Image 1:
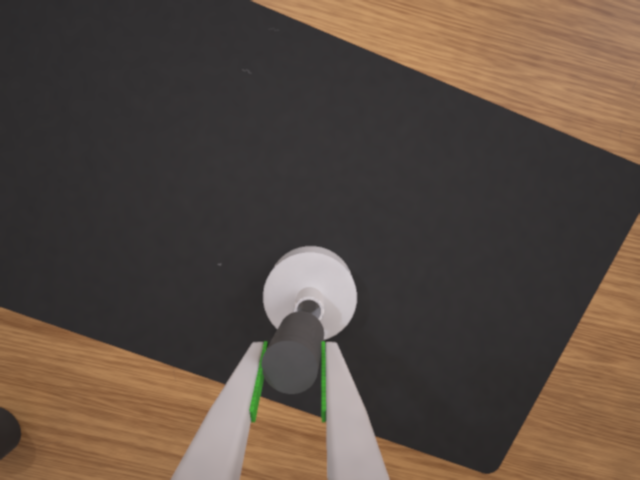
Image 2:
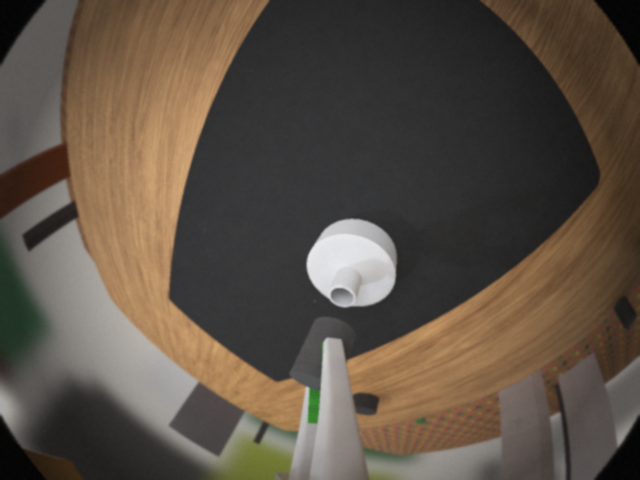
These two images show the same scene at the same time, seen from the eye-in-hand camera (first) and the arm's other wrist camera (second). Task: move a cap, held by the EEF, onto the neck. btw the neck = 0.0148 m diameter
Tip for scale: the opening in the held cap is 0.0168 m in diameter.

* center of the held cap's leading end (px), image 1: (301,332)
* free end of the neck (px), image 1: (308,311)
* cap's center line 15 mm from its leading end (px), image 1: (295,350)
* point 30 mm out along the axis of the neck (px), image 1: (306,341)
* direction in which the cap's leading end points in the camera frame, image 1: [0.10, -0.15, 0.98]
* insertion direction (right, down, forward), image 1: [0.00, -0.16, 0.99]
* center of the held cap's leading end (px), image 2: (334,329)
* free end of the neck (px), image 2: (341,296)
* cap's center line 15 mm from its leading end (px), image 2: (323,358)
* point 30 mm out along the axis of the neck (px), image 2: (323,345)
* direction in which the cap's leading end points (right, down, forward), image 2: [0.34, -0.57, 0.75]
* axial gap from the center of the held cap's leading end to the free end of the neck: 18.5 mm
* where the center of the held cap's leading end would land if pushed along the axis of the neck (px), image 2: (344,301)
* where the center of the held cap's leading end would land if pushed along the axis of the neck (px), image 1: (303,315)
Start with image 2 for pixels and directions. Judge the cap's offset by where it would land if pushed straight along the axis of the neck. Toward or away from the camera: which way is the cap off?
Away from the camera
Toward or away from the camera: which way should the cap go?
Toward the camera
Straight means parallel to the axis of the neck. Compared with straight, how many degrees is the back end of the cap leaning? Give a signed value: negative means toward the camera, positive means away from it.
+6°
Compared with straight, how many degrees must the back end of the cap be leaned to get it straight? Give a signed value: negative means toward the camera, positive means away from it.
-6°
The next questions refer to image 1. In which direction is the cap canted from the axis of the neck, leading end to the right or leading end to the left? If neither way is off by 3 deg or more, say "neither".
right
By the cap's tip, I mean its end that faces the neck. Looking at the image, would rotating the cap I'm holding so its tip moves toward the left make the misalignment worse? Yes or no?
No
